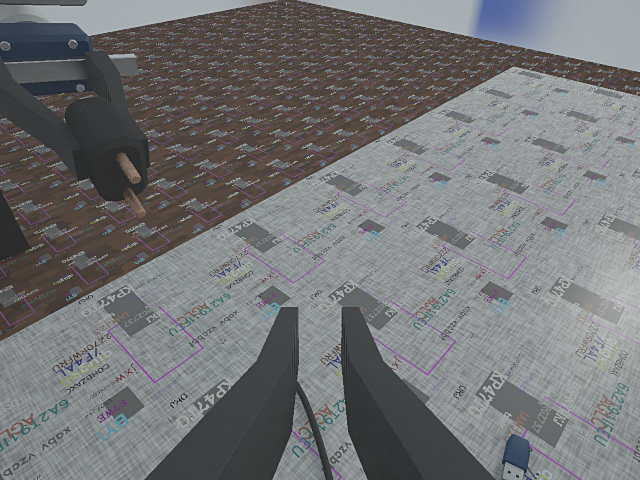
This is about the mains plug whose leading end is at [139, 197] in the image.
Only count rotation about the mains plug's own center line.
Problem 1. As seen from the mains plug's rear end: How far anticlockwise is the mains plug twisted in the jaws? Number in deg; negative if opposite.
-4
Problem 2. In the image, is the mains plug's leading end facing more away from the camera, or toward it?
toward
